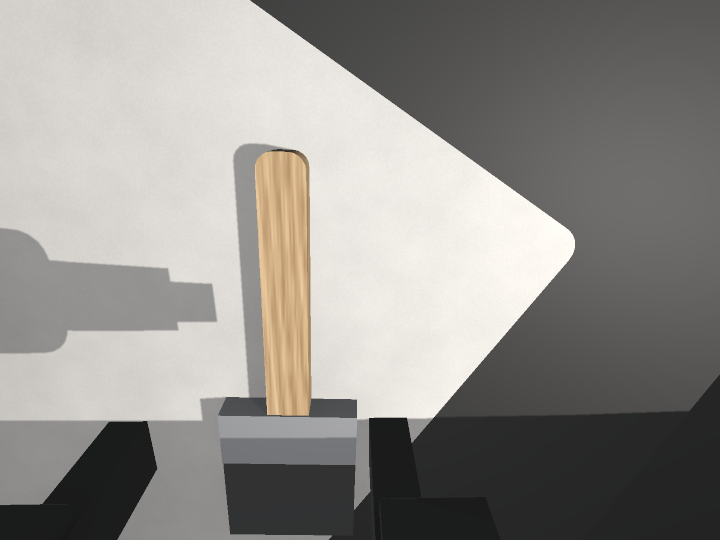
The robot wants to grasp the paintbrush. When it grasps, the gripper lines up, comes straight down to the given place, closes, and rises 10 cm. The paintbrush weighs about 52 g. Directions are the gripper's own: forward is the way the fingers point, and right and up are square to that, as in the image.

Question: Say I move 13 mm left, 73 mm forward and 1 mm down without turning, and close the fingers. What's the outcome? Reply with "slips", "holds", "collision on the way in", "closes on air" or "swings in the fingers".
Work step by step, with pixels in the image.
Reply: Open fingertips: (201, 318) and (331, 316)
Their height above the table: 4 mm
Way in: clear.
The fingers overlap it by 8 mm from their tips.
Width at the pads: 18 mm
Once gripped, the pads press on it head-on.
Weight: about 52 g
Center of mass: (290, 412), 46 mm horizontally from the middle of where it's gripped
The pads can hold that.
Answer: holds
